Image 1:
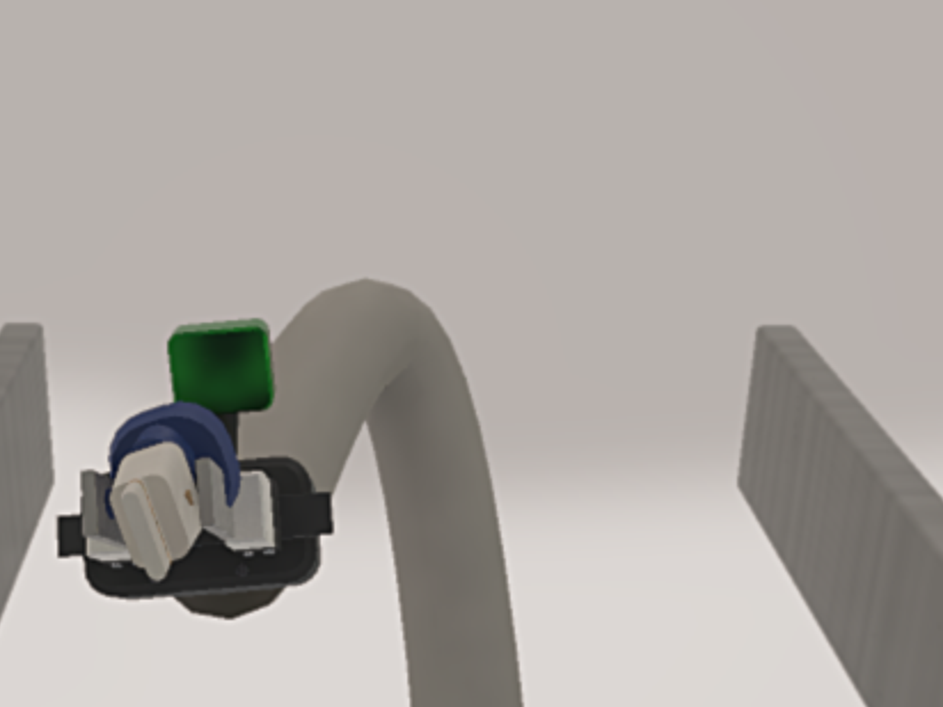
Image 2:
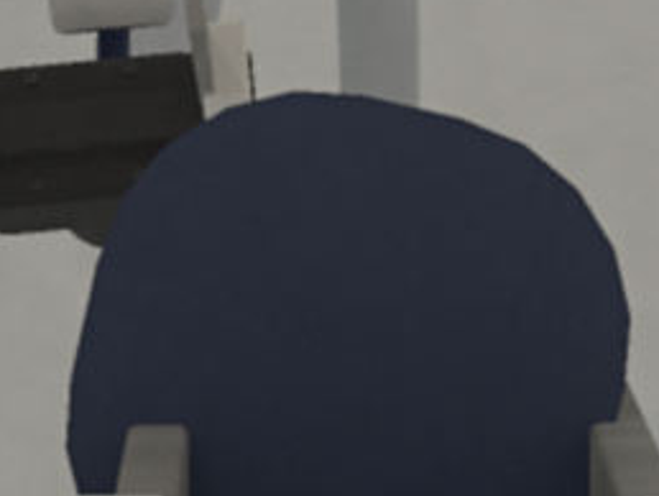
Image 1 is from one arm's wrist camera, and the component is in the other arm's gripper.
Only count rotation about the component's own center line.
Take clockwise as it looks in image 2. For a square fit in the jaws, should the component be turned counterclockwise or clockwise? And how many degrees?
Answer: Counterclockwise, 12.9°

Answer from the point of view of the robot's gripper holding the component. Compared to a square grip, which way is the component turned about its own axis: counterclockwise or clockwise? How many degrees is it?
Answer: Clockwise, 12.9°

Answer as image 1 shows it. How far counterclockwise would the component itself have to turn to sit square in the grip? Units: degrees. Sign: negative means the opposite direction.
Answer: -12.9

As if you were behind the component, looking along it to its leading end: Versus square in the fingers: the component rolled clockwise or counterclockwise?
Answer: Clockwise
